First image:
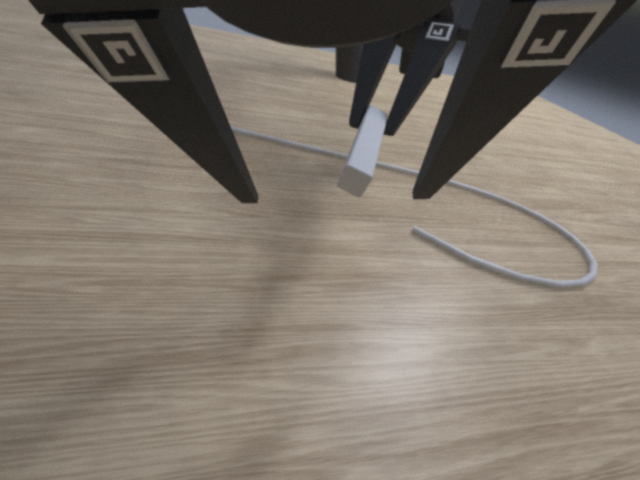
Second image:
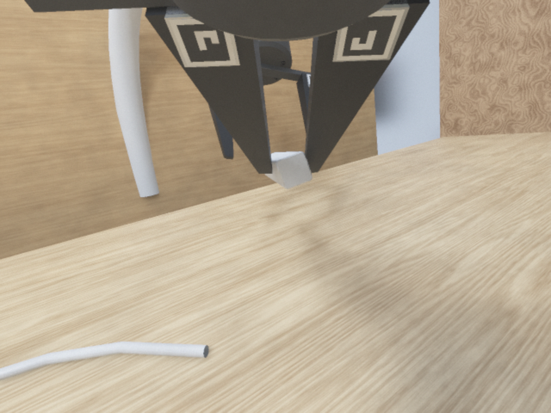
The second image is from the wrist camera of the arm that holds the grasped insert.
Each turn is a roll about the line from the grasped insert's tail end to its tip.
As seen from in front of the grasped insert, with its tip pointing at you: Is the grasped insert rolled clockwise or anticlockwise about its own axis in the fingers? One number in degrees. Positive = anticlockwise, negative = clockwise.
-19

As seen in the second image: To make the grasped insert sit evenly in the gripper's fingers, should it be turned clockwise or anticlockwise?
clockwise

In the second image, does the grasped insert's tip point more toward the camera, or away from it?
away
